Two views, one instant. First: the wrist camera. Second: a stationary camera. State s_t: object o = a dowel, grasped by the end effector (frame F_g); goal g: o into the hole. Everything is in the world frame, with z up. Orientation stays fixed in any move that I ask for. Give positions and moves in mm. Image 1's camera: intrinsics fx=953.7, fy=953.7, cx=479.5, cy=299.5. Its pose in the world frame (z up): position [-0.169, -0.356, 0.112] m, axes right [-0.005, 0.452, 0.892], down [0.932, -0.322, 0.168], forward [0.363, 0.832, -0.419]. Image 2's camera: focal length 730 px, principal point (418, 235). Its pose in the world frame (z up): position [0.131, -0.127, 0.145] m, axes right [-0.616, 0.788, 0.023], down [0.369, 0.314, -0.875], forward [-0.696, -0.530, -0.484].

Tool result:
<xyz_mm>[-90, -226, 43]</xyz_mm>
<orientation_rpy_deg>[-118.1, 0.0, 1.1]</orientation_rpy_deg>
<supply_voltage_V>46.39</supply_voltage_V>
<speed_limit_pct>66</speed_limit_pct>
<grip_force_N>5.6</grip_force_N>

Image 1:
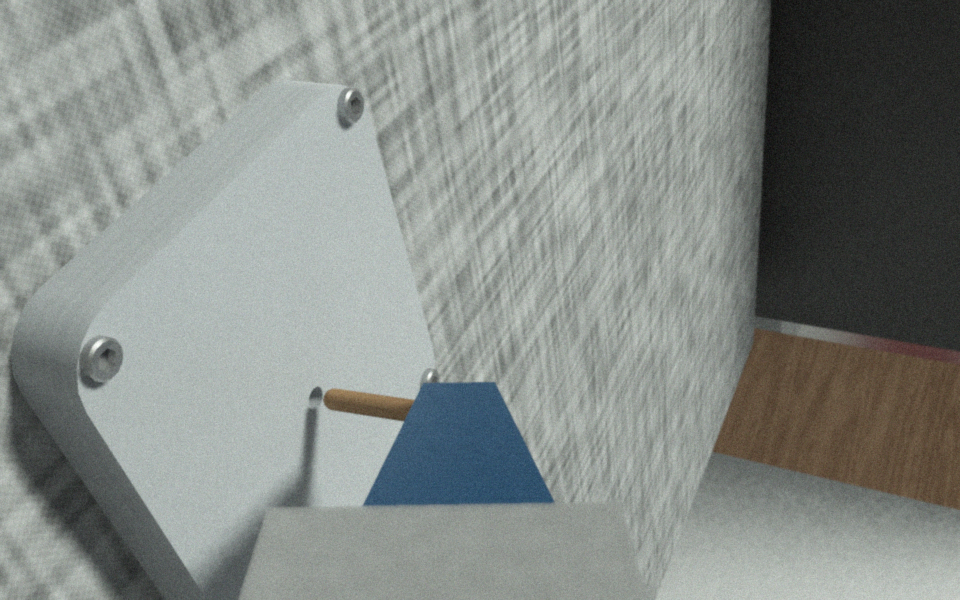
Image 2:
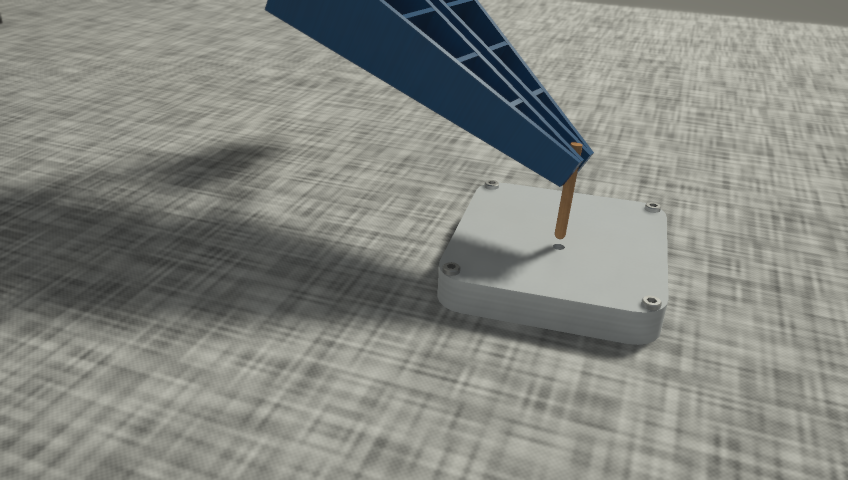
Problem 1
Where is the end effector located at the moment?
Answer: [-90, -226, 43]
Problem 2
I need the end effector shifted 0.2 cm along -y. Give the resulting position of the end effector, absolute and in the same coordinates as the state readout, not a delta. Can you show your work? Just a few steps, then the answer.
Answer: Now at [-90, -226, 43]
Move by [0, -2, 0]
x: -90 + 0 = -90
y: -226 - 2 = -228
z: 43 + 0 = 43
Answer: [-90, -228, 43]
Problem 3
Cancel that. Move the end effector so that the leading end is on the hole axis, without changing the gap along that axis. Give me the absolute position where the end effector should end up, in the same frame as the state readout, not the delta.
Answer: [-89, -225, 43]
